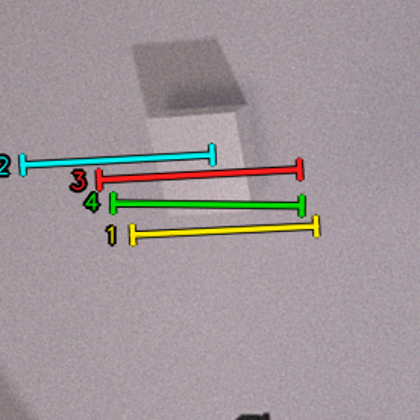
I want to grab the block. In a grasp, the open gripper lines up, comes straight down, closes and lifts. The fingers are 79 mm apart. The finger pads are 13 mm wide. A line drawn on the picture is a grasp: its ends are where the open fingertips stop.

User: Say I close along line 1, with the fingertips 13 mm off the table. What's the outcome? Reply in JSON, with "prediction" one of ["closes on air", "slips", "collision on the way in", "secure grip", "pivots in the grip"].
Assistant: {"prediction": "closes on air"}
